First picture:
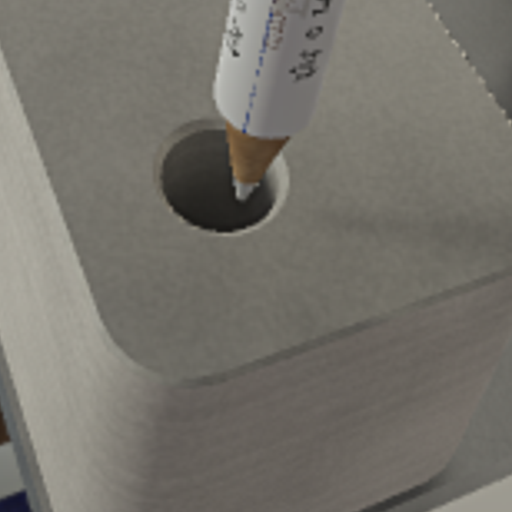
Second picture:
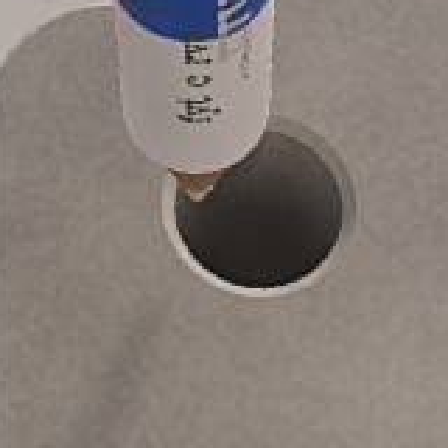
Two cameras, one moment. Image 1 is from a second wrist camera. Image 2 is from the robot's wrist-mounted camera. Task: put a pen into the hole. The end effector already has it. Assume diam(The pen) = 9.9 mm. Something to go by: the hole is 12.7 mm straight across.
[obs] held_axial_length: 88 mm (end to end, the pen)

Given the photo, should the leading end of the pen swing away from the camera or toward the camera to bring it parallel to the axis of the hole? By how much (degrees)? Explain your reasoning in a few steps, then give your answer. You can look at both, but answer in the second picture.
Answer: Leading end at (197, 194)
20 mm back along its center line: (195, 79)
If it were straight, that would be at (195, 79)
The difference has a component of 0.0 px toward the camera
At about 13.85 px/mm, that's 0.0 / 13.85 = 0.0 mm
Its tail end leans asin(0.0 / 20) = 0° that way
Final answer: 0°
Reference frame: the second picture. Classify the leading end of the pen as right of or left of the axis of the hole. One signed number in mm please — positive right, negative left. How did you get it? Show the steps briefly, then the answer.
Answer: Leading end at (197, 194), hole at (258, 202)
Gap along the axis ≈ 2.3 mm
Pushed straight in, it lands at (197, 206)
Its miss has a component of 60.5 px left
Scale that way ≈ 13.33 px/mm
Offset = 60.5 / 13.33 = 4.5 mm
Final answer: -4.5
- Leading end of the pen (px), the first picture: (241, 196)
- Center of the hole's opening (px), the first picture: (221, 173)
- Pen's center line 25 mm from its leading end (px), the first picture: (280, 32)
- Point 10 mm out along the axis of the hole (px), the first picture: (234, 113)
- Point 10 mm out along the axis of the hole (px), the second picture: (260, 150)
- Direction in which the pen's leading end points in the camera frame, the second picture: [0.07, 0.55, 0.83]
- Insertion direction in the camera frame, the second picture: [0.07, 0.55, 0.83]
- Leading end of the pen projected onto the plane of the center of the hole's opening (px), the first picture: (238, 209)
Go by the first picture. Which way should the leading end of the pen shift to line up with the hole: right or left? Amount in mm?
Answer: Left, 2.6 mm
